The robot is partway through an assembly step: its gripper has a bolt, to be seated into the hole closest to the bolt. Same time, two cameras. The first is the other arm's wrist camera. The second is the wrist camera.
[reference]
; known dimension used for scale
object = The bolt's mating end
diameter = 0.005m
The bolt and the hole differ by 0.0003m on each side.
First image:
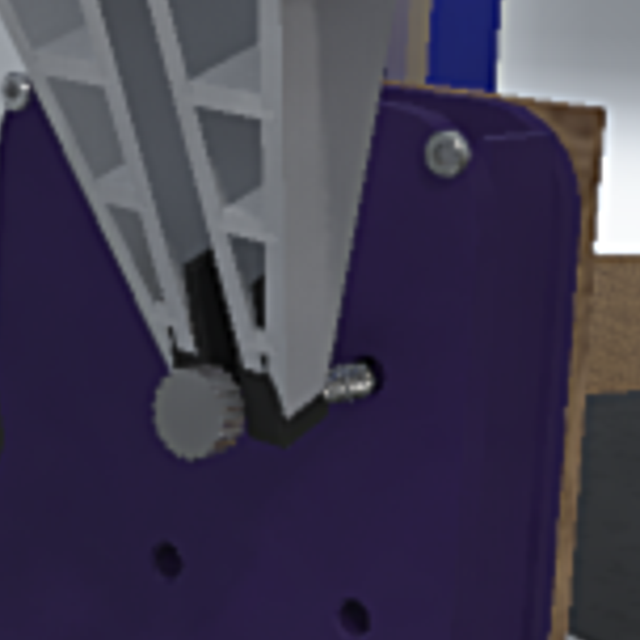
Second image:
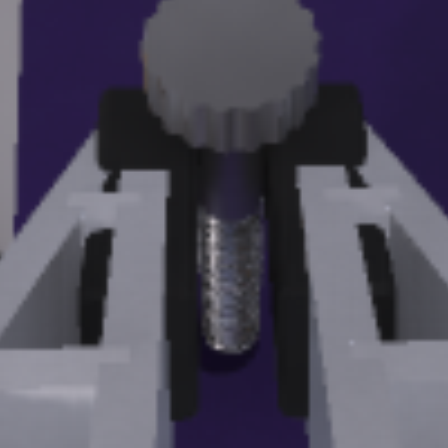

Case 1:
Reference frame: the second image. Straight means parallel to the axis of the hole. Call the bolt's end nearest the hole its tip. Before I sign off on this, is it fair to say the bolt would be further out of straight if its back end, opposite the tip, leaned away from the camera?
No
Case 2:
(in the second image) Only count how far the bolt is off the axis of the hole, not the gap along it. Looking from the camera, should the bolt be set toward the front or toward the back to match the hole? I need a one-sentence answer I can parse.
It should be set toward the front.
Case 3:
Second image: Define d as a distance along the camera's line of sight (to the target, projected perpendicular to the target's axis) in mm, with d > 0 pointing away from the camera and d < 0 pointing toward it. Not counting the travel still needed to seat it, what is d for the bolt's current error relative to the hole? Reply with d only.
0.8
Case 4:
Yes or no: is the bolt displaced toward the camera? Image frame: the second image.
No
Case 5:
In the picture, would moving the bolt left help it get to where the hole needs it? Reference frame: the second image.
Yes
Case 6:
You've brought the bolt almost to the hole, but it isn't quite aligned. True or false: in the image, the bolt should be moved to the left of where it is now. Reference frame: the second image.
True
